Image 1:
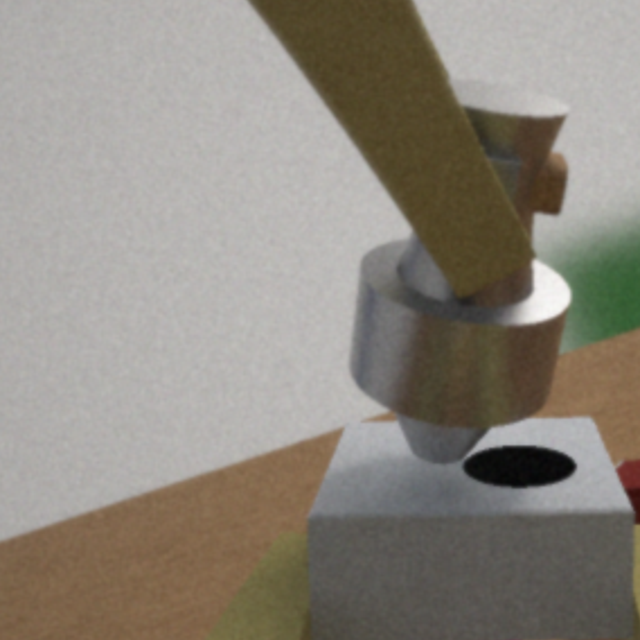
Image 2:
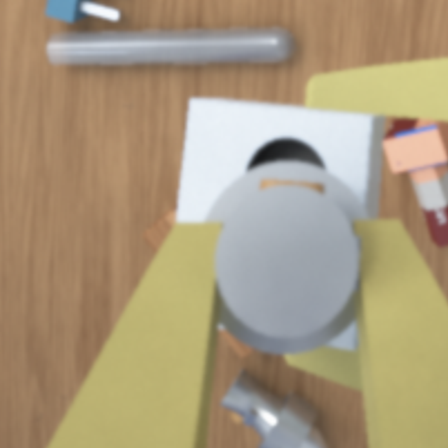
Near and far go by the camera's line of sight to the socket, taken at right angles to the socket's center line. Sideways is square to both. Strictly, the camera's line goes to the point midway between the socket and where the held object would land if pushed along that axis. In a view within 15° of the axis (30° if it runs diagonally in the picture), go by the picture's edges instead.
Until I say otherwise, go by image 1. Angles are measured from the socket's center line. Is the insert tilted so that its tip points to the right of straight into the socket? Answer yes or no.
no

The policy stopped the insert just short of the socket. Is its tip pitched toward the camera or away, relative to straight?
Its tip is pitched away from the camera.

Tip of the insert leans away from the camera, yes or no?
Yes

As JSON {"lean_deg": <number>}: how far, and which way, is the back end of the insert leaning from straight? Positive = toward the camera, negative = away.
{"lean_deg": 13}

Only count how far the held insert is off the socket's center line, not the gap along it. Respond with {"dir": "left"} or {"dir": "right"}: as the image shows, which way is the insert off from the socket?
{"dir": "left"}

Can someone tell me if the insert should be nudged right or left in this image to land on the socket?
It should be nudged right.

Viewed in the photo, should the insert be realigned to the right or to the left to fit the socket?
Right

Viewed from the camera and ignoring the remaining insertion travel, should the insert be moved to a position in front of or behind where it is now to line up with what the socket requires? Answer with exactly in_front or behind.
behind
